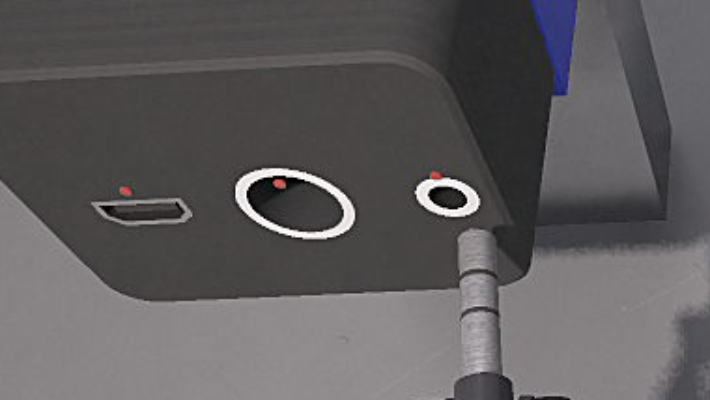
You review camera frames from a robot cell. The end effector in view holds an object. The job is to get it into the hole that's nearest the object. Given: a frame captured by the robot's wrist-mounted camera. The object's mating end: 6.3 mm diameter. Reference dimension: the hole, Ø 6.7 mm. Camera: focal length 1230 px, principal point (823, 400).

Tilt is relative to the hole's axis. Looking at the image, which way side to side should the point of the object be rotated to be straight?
Right
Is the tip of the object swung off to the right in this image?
No.
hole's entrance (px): (447, 197)
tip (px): (476, 235)
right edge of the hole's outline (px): (467, 201)
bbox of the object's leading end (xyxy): [463, 228, 489, 242]
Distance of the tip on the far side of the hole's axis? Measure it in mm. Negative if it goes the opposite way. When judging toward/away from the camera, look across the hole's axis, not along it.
+0.1
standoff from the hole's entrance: 6.8 mm
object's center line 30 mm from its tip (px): (483, 386)
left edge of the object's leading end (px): (463, 234)
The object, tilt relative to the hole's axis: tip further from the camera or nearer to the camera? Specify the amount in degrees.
0°
